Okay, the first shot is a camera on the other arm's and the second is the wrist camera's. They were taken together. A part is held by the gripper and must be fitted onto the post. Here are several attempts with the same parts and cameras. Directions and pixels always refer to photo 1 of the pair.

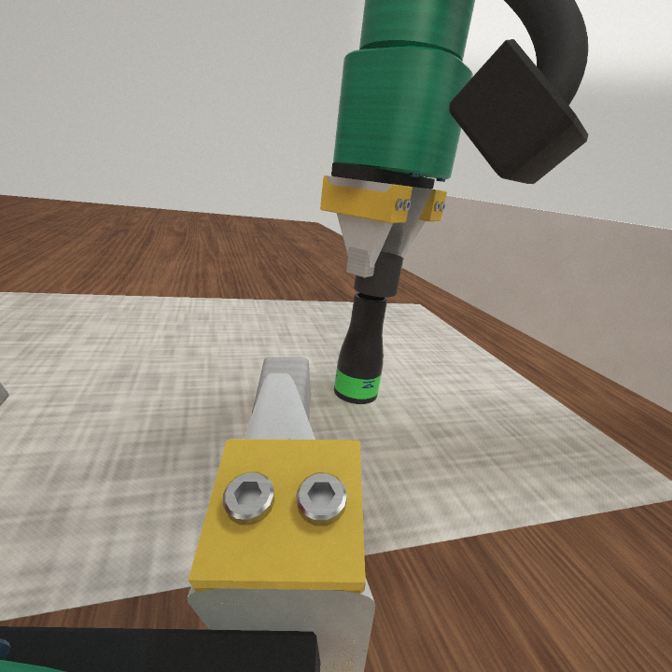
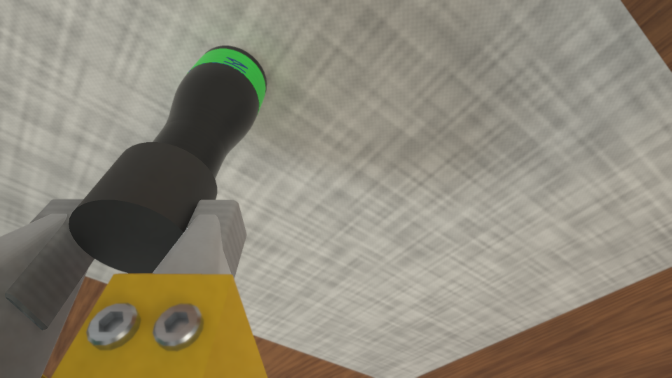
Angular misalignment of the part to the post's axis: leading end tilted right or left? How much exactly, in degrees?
0°
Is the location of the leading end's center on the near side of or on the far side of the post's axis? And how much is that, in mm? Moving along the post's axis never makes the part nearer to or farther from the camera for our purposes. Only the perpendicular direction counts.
Near side, 2.3 mm
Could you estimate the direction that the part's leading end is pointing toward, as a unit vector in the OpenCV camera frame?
[-0.12, 0.91, 0.39]

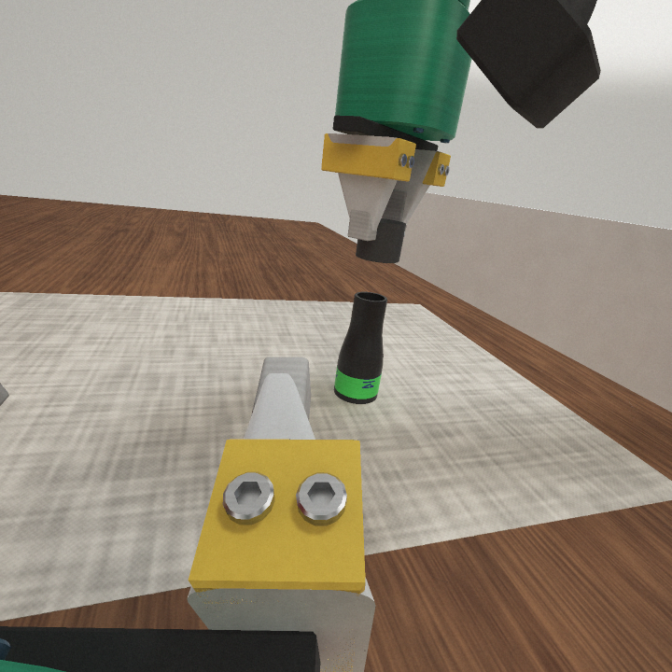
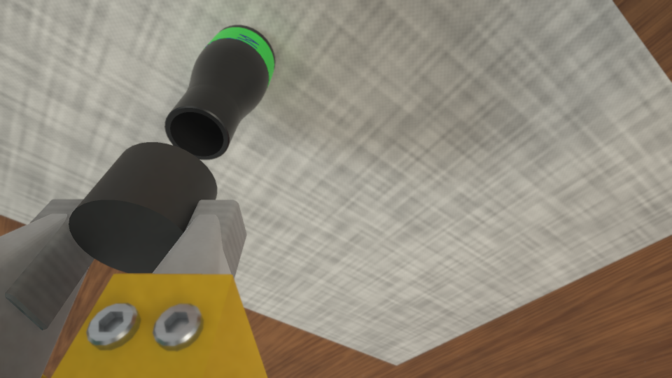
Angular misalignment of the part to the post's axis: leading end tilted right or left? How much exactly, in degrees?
0°
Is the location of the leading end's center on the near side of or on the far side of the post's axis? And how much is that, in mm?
0.0 mm
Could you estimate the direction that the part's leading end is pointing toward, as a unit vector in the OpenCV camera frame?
[-0.12, 0.91, 0.39]

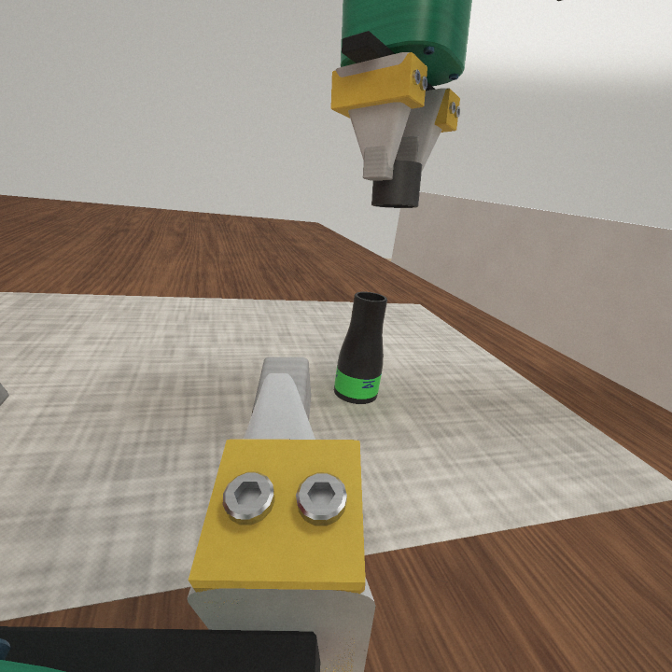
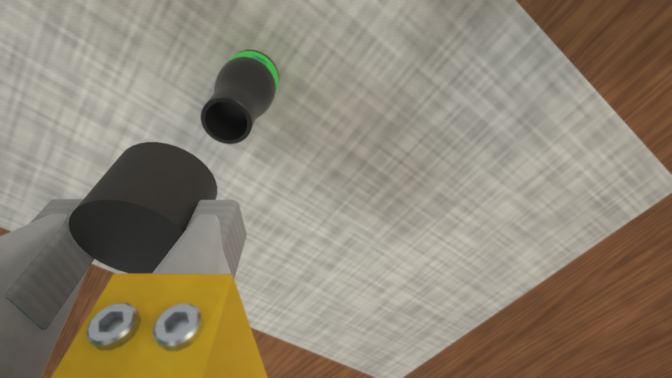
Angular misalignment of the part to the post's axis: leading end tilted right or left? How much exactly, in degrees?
Right, 5°
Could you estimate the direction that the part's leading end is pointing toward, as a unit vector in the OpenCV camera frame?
[-0.04, 0.96, 0.26]

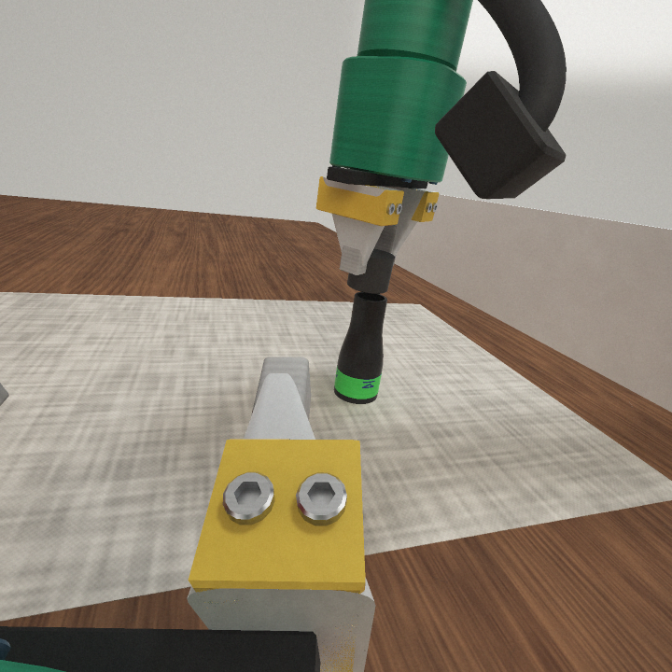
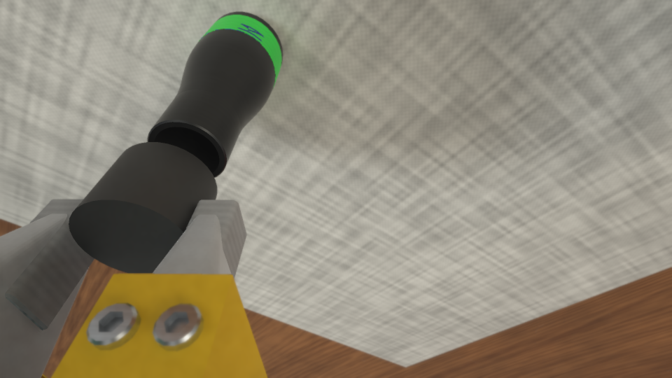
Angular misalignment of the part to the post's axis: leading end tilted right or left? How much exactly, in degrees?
Left, 2°
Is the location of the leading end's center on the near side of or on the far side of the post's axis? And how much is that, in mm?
Far side, 8.6 mm
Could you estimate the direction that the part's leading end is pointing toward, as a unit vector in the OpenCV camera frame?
[-0.15, 0.89, 0.43]
